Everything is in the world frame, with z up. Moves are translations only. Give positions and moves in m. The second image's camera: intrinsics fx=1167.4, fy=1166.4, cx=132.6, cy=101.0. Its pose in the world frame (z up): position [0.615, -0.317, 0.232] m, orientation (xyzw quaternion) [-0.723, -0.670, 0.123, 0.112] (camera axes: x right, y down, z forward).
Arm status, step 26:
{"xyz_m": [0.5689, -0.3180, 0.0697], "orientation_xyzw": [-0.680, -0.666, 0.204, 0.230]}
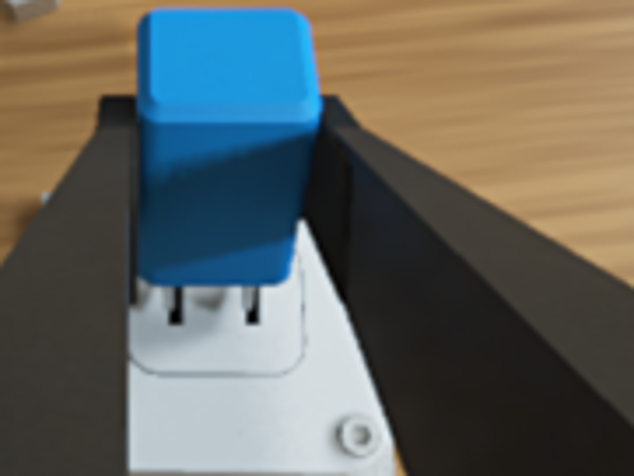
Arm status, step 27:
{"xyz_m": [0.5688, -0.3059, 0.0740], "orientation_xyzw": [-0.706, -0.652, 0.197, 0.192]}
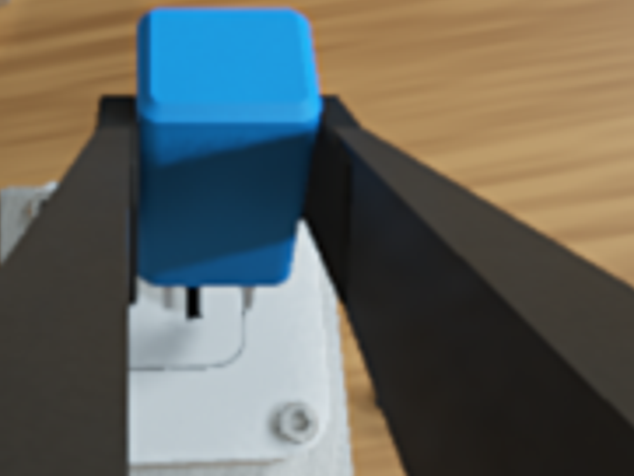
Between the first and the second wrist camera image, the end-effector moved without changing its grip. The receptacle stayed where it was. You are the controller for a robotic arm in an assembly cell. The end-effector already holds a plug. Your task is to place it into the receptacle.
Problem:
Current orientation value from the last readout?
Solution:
[-0.706, -0.652, 0.197, 0.192]
